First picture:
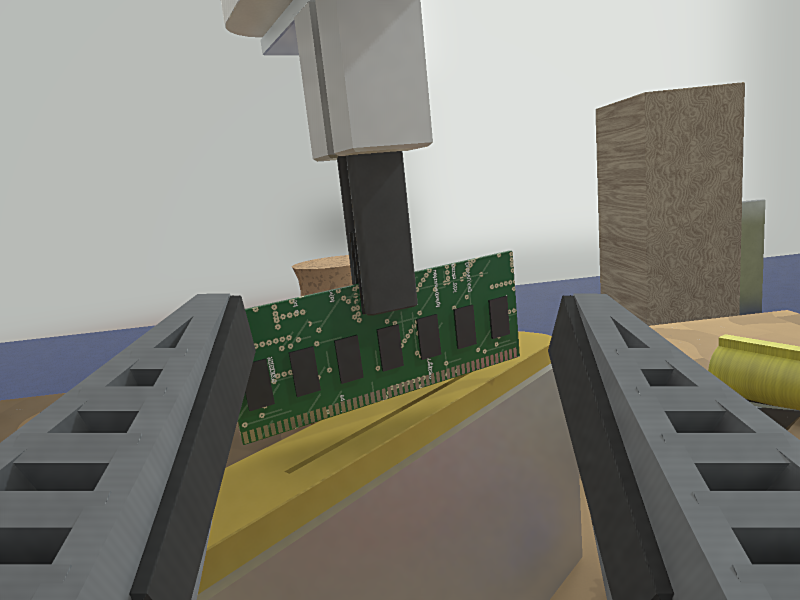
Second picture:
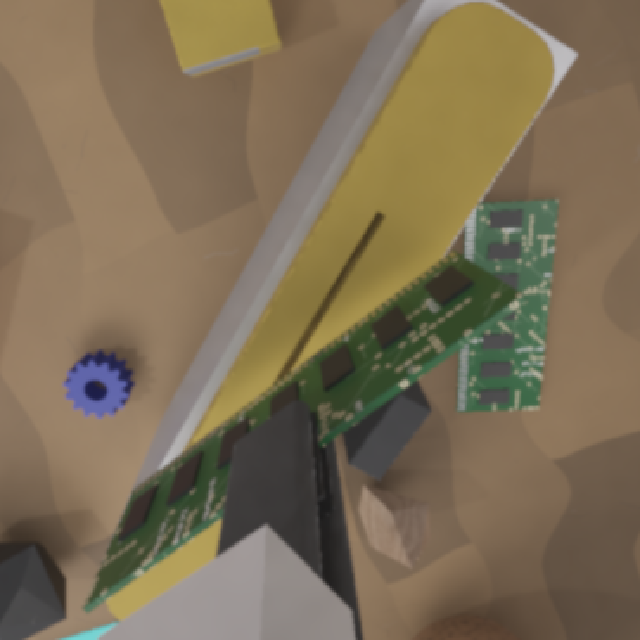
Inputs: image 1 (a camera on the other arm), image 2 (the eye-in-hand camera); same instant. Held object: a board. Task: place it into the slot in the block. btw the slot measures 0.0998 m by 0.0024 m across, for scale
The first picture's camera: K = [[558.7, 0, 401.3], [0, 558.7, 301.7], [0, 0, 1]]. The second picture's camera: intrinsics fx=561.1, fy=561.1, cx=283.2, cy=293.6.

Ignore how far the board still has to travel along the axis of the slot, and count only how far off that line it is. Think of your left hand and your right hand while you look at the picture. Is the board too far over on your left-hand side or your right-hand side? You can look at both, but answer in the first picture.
It's too far over on the left-hand side.
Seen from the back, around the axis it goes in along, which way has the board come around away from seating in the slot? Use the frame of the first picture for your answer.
Clockwise
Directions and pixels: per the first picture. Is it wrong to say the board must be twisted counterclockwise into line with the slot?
No
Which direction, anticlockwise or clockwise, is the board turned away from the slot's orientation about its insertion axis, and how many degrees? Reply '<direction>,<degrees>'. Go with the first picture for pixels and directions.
clockwise,22
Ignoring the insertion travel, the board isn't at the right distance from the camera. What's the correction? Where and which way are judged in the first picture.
Move it farther from the camera.
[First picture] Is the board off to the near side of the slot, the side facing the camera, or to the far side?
near
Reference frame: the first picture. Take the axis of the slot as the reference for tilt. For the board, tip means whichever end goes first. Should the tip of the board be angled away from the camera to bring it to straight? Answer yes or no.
no
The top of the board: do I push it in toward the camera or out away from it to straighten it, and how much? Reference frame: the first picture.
Out away from the camera, 2 degrees
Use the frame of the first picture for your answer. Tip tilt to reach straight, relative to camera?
2° toward the camera.
